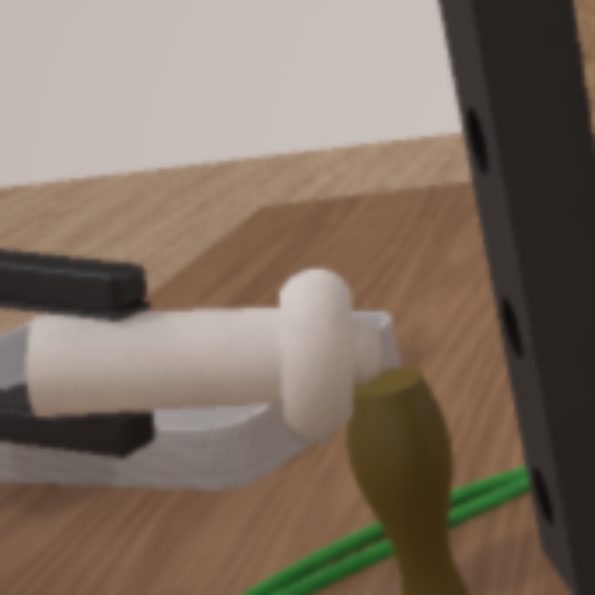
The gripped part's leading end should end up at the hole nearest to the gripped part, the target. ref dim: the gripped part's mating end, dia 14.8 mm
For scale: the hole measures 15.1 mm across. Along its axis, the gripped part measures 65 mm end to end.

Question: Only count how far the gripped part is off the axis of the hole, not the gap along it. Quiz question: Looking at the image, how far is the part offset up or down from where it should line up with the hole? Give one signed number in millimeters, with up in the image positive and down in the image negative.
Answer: +2.6 mm
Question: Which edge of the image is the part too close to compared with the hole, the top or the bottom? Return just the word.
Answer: top
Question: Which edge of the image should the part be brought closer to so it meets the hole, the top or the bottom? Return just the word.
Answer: bottom
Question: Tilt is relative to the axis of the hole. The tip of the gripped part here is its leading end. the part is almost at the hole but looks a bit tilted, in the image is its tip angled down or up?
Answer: its tip is angled down.
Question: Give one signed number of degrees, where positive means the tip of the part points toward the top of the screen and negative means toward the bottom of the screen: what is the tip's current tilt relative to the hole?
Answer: -13
